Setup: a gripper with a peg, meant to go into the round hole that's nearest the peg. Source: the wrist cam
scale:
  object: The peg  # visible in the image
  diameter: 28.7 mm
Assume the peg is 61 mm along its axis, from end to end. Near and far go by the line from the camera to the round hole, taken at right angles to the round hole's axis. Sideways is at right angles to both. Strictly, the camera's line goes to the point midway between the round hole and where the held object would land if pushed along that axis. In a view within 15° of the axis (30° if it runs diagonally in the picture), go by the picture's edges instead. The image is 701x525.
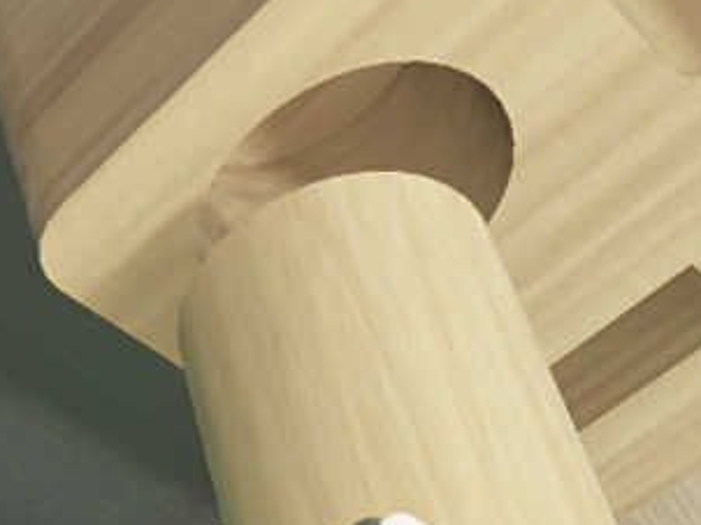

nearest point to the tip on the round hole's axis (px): (379, 260)
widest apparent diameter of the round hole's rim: 344 px
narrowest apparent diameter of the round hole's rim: 229 px
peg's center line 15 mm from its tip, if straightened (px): (378, 412)
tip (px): (332, 303)
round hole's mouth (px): (352, 203)
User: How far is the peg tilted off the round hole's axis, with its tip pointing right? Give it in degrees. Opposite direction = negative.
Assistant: +3
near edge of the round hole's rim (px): (304, 90)
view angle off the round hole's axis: 42°
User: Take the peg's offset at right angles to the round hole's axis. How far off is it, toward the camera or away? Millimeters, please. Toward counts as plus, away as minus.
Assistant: -2 mm
